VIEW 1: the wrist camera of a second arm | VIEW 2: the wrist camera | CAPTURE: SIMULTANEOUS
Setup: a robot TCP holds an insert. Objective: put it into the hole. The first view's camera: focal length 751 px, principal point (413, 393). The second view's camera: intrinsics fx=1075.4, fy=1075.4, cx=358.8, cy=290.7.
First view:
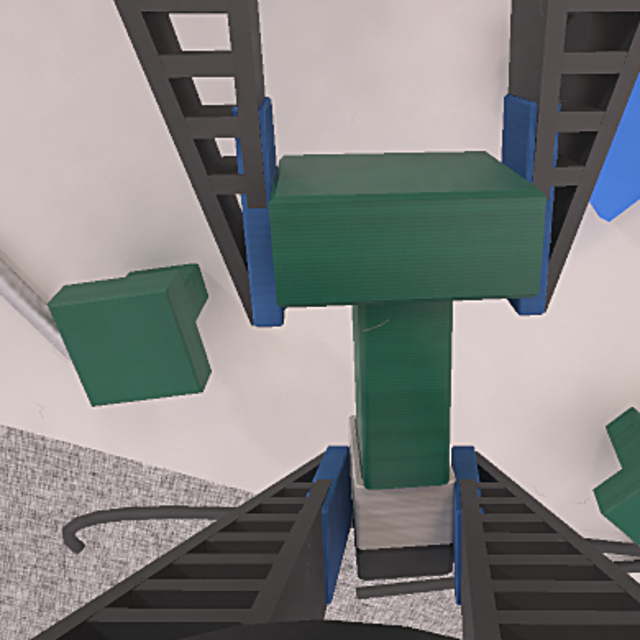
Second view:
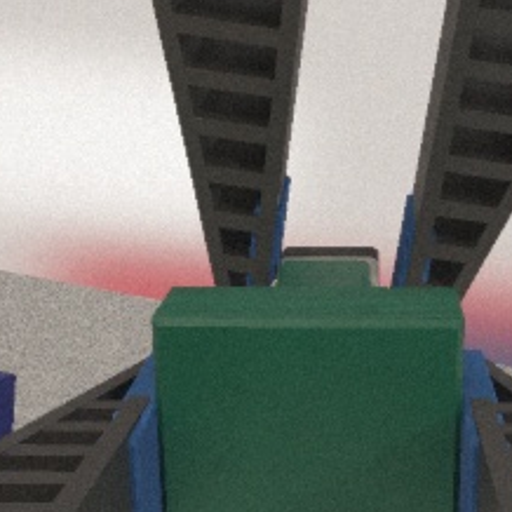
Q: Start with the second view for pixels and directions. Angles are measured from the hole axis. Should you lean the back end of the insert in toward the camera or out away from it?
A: away
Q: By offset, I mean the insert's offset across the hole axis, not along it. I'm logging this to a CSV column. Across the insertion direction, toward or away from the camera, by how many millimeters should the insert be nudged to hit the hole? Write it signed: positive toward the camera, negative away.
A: -6
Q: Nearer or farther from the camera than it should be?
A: nearer
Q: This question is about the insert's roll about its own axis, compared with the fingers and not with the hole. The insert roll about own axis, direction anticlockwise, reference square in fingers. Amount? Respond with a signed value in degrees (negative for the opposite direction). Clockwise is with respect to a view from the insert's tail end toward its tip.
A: 0
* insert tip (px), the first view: (399, 448)
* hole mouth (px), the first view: (397, 444)
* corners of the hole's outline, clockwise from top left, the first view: (354, 416), (427, 413), (448, 477), (361, 482)
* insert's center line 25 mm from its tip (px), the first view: (398, 338)
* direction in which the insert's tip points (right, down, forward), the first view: [0.00, 0.90, 0.44]
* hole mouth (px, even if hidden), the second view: (325, 363)
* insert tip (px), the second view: (326, 337)
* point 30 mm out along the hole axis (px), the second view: (316, 430)
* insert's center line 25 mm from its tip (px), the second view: (319, 383)
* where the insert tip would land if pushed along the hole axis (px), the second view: (326, 332)
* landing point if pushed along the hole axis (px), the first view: (399, 458)
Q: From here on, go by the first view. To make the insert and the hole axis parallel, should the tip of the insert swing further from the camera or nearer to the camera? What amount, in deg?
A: 3° nearer
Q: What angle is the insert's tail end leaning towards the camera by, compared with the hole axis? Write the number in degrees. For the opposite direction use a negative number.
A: +3
